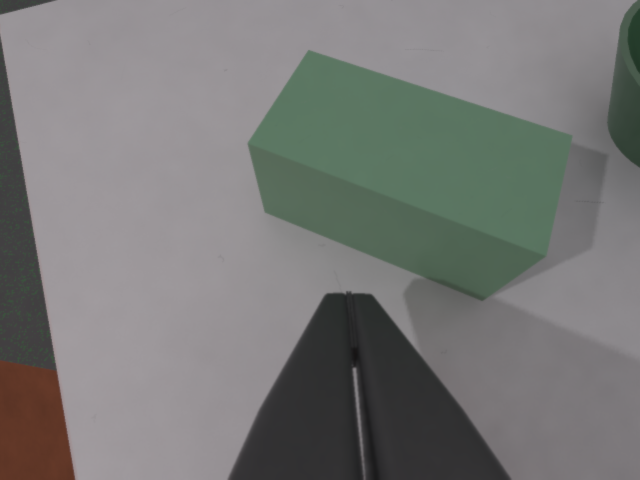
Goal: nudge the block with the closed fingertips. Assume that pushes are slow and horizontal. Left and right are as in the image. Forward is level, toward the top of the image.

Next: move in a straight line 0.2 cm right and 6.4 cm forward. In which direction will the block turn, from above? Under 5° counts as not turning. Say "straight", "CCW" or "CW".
CW

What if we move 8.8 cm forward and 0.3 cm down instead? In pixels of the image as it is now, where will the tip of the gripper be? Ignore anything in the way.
(341, 99)

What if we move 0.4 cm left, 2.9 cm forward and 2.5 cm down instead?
(330, 247)
